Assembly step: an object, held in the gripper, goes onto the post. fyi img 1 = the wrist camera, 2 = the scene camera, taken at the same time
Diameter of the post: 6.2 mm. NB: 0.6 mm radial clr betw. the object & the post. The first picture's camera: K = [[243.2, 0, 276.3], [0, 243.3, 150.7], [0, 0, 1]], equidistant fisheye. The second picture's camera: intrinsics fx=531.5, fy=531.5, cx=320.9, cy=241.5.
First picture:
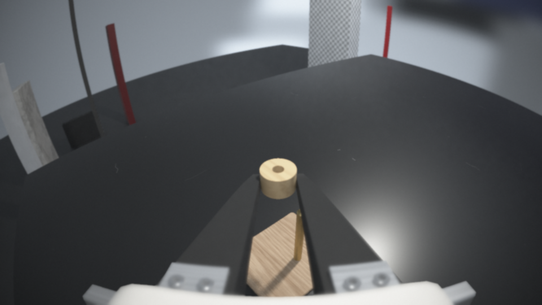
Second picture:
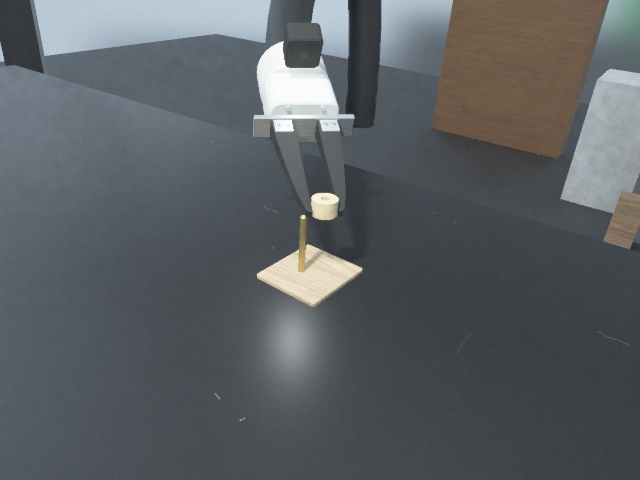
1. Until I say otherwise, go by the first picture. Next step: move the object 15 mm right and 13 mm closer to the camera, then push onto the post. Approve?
Yes. It's already straight, so go ahead.
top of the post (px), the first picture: [301, 211]
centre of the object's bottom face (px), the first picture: [278, 187]
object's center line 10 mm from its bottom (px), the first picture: [278, 175]
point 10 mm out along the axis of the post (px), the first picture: [302, 200]
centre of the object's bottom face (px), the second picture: [324, 214]
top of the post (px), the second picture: [303, 216]
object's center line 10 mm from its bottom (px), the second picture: [324, 203]
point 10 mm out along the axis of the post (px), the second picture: [304, 205]
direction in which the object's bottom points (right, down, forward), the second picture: [-0.06, 0.87, 0.49]
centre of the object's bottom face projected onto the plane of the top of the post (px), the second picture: [323, 223]
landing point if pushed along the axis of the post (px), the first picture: [278, 196]
